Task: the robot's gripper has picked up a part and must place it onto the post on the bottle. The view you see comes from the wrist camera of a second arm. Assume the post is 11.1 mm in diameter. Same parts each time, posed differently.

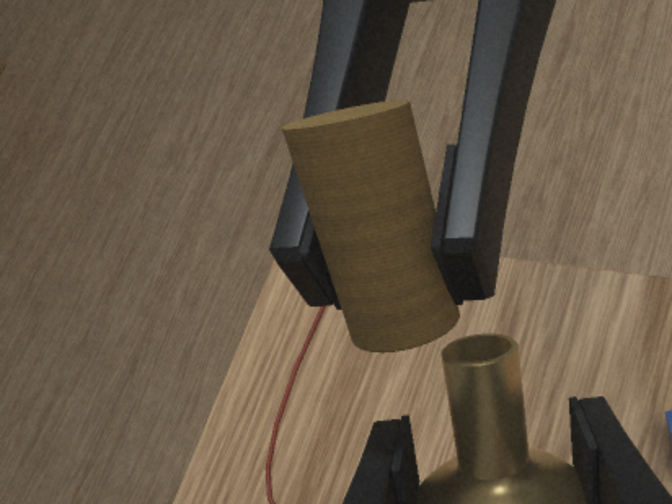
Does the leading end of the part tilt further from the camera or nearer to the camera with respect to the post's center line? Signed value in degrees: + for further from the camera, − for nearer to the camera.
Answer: 3
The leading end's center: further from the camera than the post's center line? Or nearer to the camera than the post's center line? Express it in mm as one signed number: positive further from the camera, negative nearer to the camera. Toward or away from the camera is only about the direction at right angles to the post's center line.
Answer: 4.2
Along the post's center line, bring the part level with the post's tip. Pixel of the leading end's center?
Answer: (410, 347)

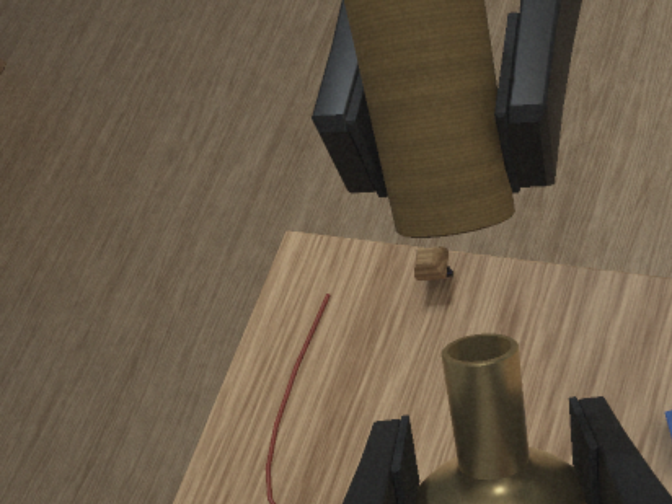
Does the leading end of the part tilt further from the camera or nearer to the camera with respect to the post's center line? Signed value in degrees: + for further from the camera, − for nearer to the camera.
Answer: -1
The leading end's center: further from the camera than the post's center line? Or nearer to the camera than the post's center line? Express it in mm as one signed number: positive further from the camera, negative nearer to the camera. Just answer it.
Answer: 1.1
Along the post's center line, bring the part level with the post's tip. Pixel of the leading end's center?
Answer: (472, 346)

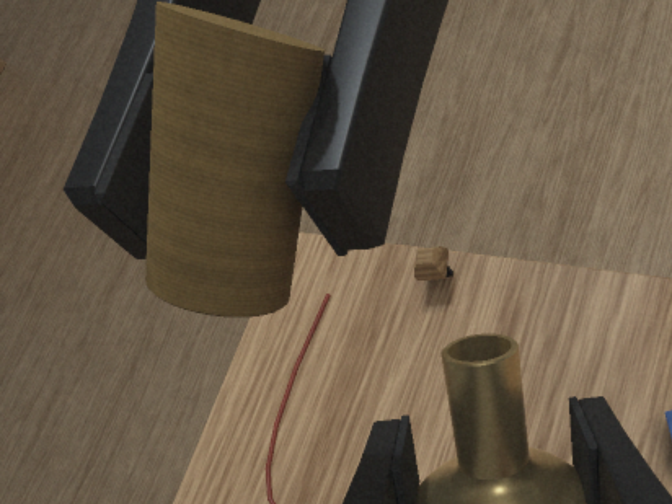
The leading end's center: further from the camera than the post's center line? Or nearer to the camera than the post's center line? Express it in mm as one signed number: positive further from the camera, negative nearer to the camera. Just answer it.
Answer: -0.9
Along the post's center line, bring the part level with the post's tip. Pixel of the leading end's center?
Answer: (252, 395)

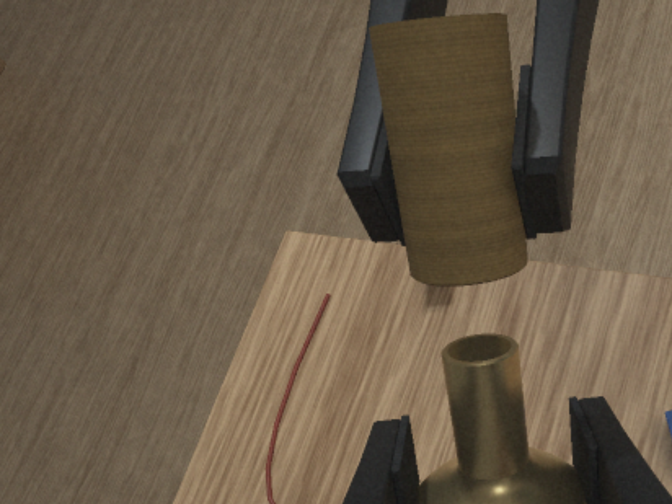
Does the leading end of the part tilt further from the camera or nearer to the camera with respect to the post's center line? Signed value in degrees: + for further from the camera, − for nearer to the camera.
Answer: 0
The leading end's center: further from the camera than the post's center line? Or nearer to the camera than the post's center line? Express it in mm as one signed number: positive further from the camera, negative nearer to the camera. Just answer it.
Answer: 0.0
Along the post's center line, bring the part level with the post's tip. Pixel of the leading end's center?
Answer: (479, 348)

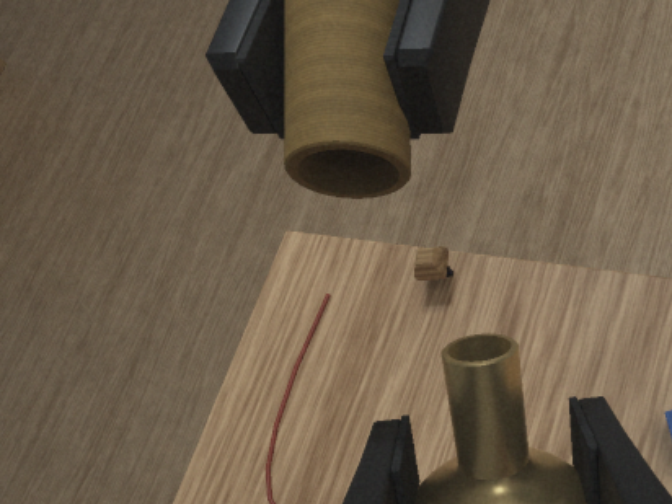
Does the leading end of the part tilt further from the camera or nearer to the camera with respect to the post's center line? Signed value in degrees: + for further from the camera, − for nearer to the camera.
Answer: -34
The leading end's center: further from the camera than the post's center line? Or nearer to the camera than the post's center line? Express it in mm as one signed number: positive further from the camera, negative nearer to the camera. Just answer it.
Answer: 4.6
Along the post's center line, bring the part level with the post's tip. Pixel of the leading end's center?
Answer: (384, 350)

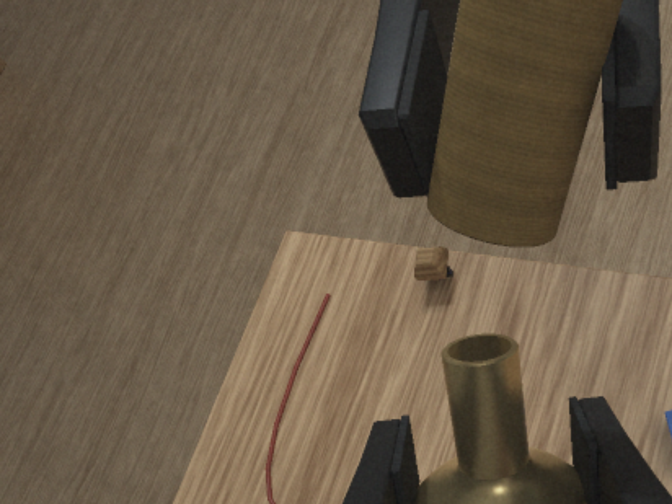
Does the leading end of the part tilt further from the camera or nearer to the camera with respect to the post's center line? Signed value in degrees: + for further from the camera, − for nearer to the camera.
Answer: 9
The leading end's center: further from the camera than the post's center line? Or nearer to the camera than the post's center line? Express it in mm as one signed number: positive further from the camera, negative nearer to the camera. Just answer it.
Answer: -6.7
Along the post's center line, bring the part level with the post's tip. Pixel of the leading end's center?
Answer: (507, 364)
